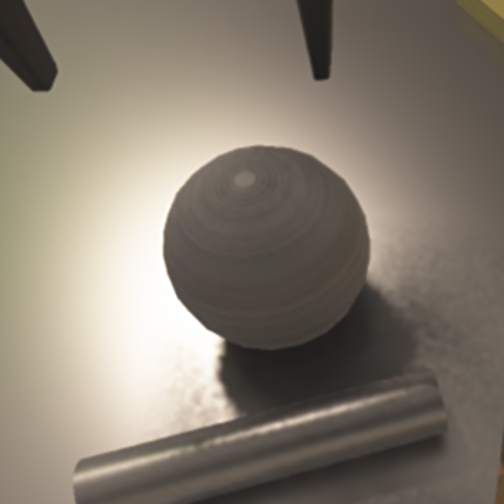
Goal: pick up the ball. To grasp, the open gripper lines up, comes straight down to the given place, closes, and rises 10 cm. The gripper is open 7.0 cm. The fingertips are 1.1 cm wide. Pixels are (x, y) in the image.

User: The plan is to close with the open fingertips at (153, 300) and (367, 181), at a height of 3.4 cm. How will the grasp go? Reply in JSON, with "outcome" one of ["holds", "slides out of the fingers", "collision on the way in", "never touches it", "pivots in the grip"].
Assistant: {"outcome": "holds"}
